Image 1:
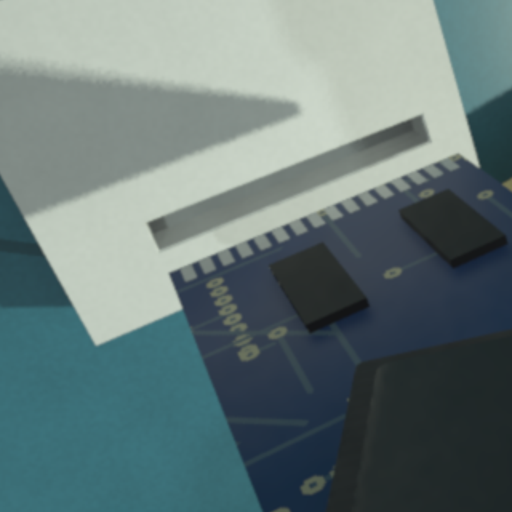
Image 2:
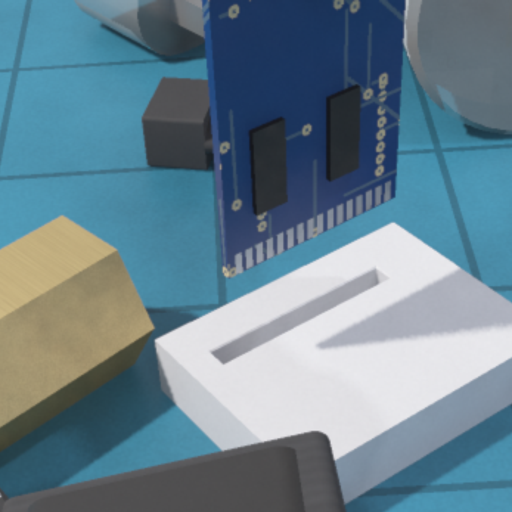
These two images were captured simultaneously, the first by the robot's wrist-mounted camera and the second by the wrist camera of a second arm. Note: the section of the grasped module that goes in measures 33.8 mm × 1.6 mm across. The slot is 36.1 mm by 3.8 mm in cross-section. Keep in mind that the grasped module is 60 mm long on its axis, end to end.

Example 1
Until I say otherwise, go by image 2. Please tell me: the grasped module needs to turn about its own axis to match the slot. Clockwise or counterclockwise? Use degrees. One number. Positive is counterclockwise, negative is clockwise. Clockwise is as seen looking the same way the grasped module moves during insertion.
0
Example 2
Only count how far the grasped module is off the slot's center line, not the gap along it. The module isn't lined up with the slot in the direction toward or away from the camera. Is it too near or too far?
Too near
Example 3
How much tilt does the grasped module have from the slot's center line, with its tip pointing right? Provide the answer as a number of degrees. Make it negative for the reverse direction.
0
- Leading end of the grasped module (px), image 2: [311, 235]
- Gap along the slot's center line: 16.8 mm
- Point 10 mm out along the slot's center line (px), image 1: [316, 206]
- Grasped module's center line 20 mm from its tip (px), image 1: [381, 286]
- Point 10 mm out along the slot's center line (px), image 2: [302, 266]
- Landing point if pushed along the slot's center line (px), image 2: [312, 316]
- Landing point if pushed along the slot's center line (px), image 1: [285, 170]
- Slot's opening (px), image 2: [303, 313]
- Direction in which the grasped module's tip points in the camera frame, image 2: [0.05, 0.70, 0.71]
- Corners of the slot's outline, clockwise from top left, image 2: [210, 351], [376, 266], [390, 277], [223, 363]
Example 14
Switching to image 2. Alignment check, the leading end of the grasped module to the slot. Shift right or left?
Left
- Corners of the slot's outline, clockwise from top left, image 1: [145, 223], [421, 115], [429, 141], [159, 250]
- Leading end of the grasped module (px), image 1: [322, 215]
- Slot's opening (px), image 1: [295, 180]
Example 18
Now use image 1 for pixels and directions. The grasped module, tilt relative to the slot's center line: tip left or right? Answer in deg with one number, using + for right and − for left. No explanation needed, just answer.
0
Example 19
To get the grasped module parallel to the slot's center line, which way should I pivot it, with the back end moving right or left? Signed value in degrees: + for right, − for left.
0
